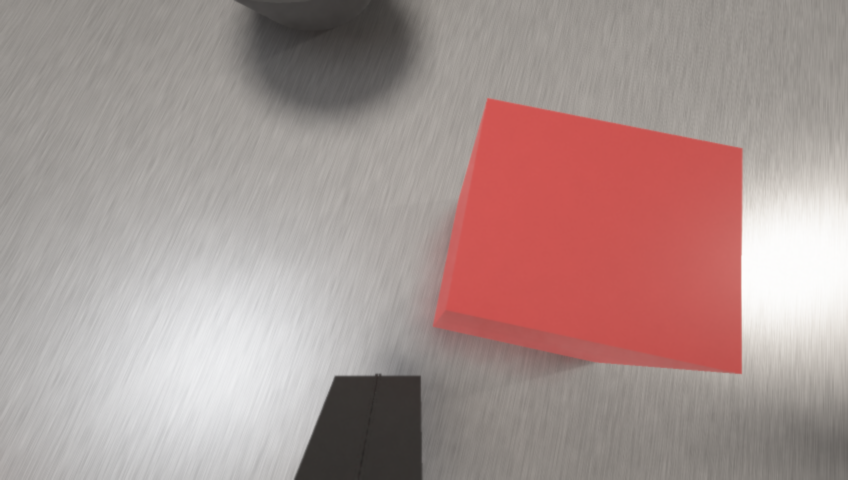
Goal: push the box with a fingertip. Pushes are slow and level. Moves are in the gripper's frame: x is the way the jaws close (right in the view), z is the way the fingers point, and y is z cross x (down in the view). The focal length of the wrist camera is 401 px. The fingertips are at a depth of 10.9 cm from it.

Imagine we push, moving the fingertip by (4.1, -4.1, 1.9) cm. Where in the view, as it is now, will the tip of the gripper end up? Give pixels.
(520, 253)

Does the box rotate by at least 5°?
Yes.

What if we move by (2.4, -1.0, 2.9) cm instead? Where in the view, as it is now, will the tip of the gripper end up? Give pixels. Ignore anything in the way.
(456, 334)
